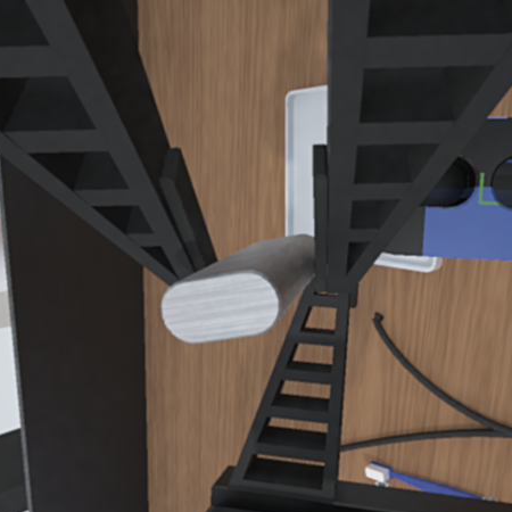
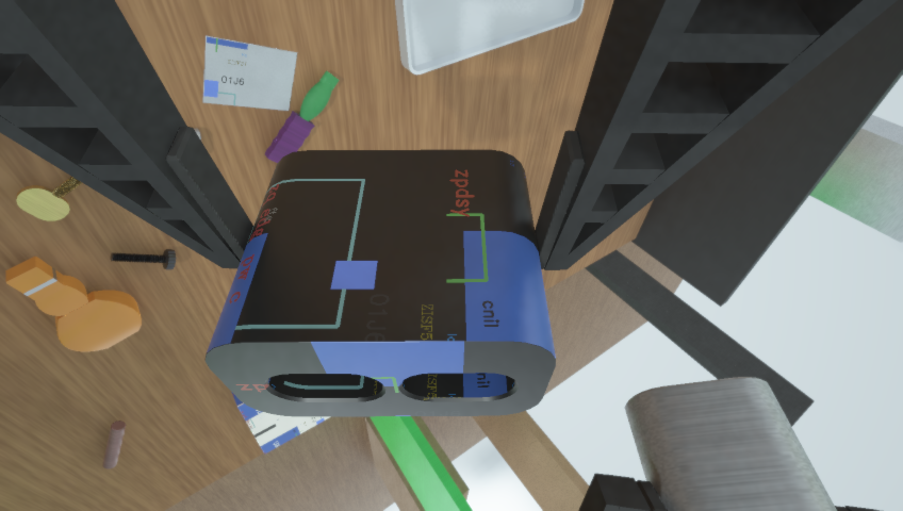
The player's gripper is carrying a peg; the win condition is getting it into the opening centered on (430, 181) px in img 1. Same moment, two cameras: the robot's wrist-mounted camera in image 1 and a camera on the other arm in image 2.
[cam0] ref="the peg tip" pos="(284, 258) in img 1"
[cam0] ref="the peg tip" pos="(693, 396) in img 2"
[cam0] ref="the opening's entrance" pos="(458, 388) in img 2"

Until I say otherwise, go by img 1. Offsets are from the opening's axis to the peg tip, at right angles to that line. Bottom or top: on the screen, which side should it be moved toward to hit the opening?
top
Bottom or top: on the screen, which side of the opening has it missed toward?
bottom
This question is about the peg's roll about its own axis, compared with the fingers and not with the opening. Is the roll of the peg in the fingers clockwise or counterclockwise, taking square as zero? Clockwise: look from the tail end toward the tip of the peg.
Counterclockwise
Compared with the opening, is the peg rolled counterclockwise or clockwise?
Counterclockwise
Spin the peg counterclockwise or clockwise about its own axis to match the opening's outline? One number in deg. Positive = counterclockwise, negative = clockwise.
-13
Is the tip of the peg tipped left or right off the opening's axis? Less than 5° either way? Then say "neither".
neither
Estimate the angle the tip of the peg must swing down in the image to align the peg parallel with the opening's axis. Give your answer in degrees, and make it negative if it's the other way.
3
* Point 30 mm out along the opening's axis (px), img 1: (447, 173)
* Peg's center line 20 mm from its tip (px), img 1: (259, 277)
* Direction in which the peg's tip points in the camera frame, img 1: [0.17, -0.20, 0.96]
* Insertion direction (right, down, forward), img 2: [0.00, -0.78, 0.63]
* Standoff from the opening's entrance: 9 mm
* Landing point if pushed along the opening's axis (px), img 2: (672, 337)
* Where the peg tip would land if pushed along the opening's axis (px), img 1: (292, 254)
